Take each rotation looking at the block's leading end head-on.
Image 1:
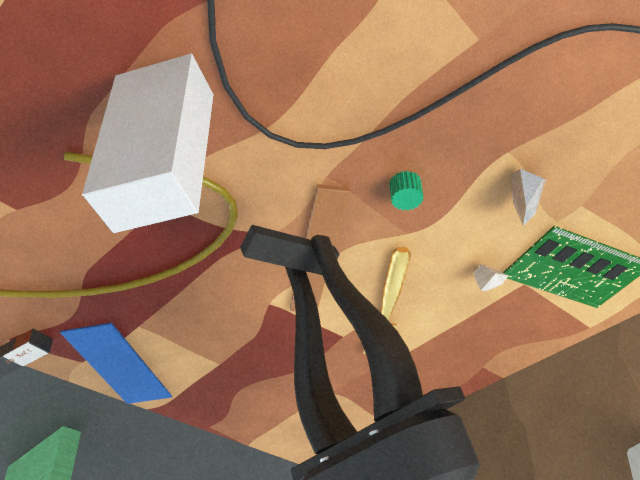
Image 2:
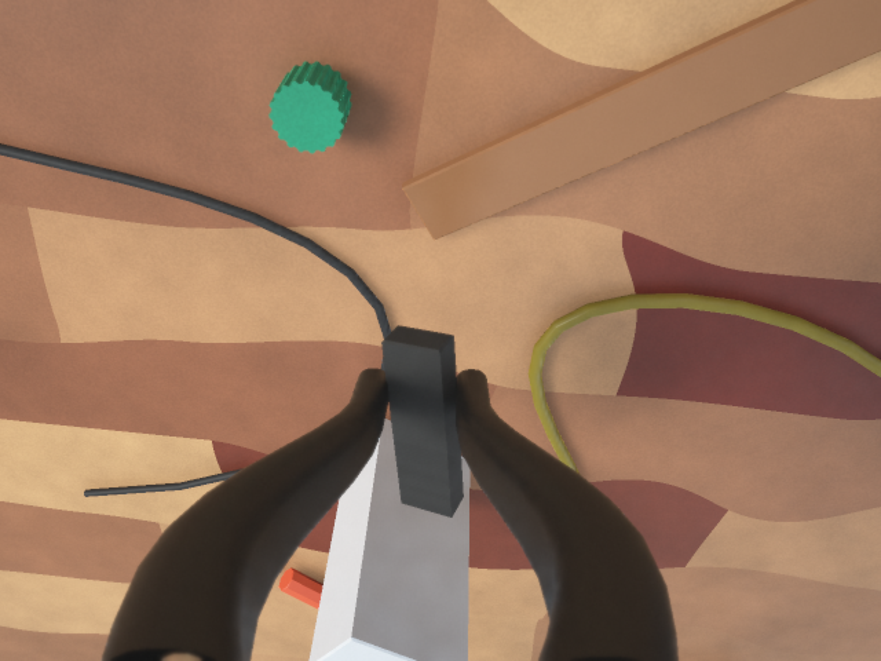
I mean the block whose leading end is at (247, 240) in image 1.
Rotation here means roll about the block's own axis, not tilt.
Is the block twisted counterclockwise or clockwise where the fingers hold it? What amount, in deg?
counterclockwise, 23 degrees
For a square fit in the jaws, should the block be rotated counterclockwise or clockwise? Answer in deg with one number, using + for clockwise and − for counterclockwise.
23
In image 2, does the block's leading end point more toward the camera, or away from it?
away
